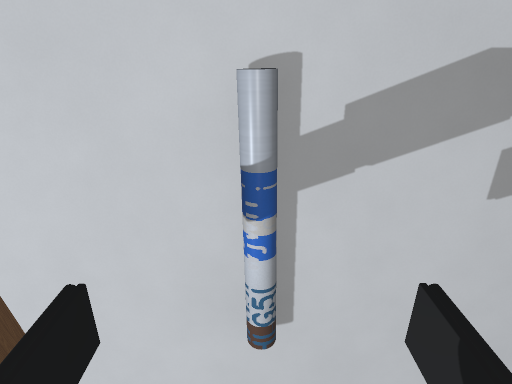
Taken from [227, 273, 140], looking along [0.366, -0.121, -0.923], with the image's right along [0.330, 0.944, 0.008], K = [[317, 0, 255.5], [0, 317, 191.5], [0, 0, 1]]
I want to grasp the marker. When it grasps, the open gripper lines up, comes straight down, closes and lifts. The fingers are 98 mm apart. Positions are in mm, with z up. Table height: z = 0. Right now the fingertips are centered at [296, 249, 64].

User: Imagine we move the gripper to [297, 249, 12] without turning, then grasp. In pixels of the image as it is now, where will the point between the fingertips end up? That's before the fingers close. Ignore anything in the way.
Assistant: [255, 233]

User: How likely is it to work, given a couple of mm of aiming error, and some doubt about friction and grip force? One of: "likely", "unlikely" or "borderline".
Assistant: borderline
